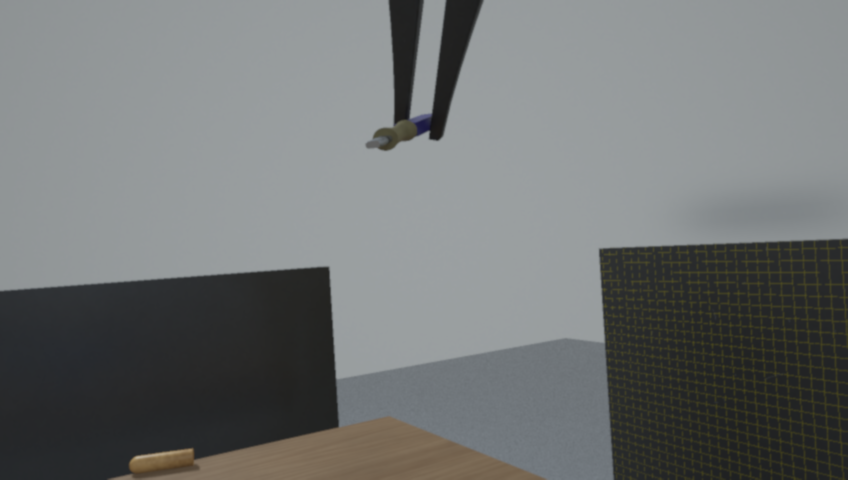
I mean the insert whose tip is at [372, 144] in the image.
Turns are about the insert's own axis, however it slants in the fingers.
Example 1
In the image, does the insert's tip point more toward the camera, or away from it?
toward

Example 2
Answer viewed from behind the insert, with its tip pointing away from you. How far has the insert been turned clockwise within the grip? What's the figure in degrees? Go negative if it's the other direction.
15
